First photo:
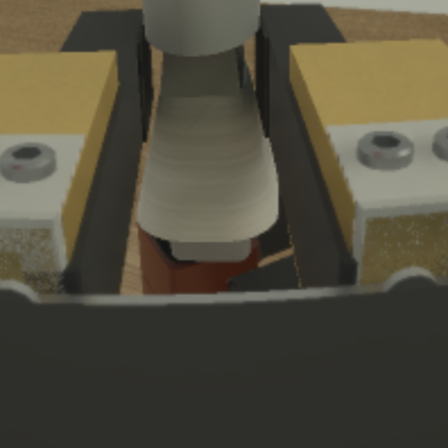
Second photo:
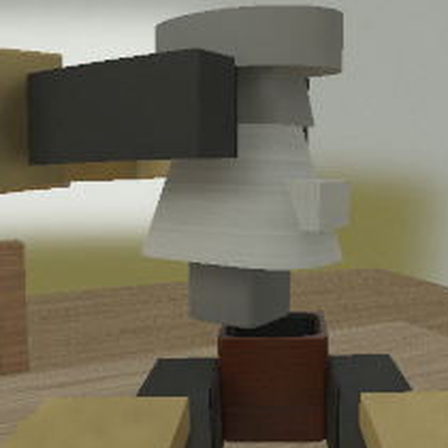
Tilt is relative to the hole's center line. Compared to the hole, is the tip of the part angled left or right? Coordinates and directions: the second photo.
Left.
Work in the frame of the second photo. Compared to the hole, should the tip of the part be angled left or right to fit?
Right.
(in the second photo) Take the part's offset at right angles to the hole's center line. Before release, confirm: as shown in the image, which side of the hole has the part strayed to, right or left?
Left
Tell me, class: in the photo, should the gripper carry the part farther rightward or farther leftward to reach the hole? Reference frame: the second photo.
It should carry it farther rightward.
